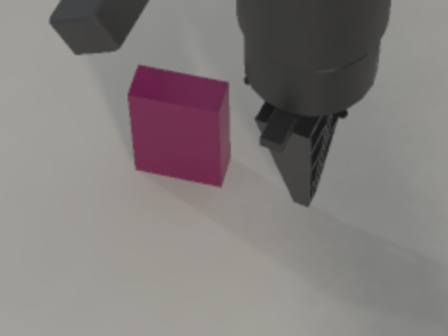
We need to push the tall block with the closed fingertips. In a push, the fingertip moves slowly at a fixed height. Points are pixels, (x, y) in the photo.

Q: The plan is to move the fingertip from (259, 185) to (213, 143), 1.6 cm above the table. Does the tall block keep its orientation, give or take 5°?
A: No.
